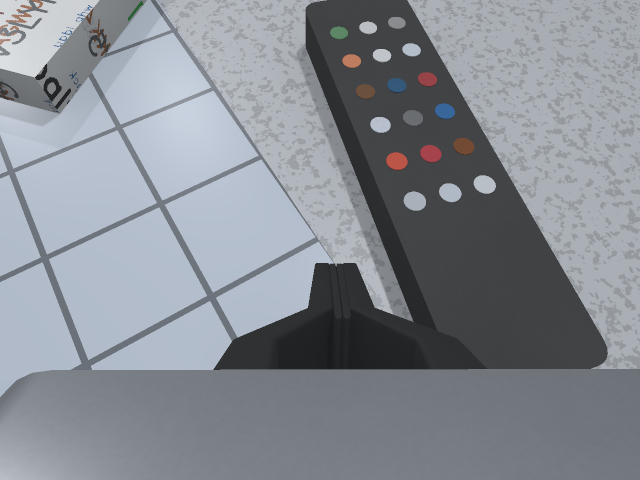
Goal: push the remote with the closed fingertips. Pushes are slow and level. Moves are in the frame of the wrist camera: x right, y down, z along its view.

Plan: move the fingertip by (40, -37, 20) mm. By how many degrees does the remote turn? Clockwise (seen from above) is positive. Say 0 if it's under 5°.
-19

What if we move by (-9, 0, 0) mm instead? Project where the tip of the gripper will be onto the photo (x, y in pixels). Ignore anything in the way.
(304, 293)
